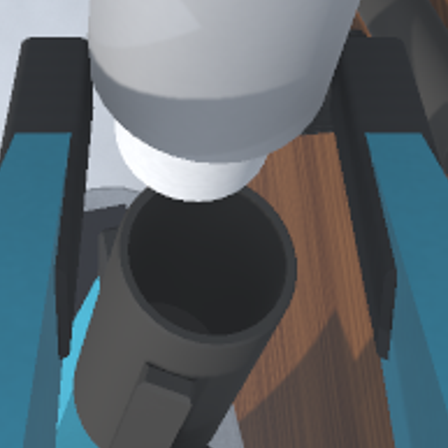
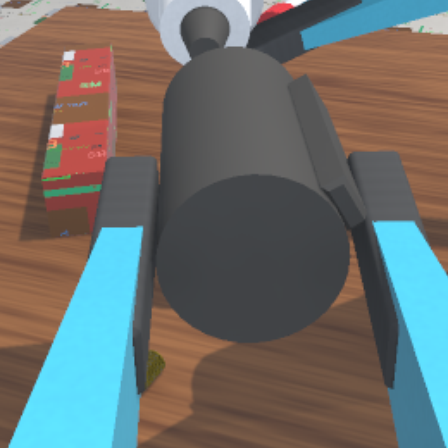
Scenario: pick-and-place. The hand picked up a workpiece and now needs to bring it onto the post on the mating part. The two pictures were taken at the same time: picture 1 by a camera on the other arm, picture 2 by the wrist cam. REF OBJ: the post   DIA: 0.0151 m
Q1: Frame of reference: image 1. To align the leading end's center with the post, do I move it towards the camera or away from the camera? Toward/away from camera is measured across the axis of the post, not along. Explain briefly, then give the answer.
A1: Image 1: leading end at (208, 254), post at (183, 169)
Image 2: leading end at (232, 111), post at (205, 52)
Let g be the gap along the axis, d the offset away from image 1's camera, and s the offset to the right in image 1
s ≈ 4.1 mm
In image 1 it looks 7.2 mm out along the axis: 0.47 g - 0.88 d + 0.03 s = 7.2
In image 2 it looks 7.7 mm out along the axis: 0.44 g + 0.42 d + 0.8 s = 7.7
Solving: g = 11.7 mm, d = -1.8 mm
Answer: Away

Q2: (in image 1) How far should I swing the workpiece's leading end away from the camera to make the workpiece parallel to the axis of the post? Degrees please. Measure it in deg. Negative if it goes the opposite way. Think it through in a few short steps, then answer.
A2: Leading end at (208, 254)
30 mm back along its center line: (155, 373)
If it were straight, that would be at (178, 361)
The difference has a component of 18.3 px towards the camera
At about 8.87 px/mm, that's 18.3 / 8.87 = 2.1 mm
Its back end leans asin(2.1 / 30) = 4° that way, so its leading end points away from the camera
Answer: -4

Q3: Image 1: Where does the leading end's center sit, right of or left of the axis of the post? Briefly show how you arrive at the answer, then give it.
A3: Leading end at (208, 254), post at (183, 169)
Gap along the axis ≈ 11.9 mm
Pushed straight on, it lands at (223, 198)
Its miss has a component of 45.0 px right
Scale that way ≈ 11.03 px/mm
Offset = 45.0 / 11.03 = 4.1 mm
Answer: Right

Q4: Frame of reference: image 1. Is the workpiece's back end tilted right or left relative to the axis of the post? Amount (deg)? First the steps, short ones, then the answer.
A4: Leading end at (208, 254)
30 mm back along its center line: (155, 373)
If it were straight, that would be at (178, 361)
The difference has a component of 19.5 px left
At about 8.66 px/mm, that's 19.5 / 8.66 = 2.3 mm
Its back end leans asin(2.3 / 30) = 4° that way, so its leading end points right
Answer: Left, 4°

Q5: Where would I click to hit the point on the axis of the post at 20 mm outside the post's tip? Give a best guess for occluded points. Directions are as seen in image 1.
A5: (164, 260)

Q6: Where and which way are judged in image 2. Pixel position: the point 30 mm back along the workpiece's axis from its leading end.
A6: (250, 237)

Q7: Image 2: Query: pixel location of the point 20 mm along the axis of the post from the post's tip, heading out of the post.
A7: (205, 124)

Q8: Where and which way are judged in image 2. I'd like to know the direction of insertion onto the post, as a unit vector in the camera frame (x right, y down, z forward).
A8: [-0.02, -0.40, 0.92]

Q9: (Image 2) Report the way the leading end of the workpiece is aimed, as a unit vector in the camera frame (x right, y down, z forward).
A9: [-0.05, -0.31, 0.95]

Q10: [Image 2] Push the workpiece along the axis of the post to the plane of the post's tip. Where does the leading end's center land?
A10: (229, 69)
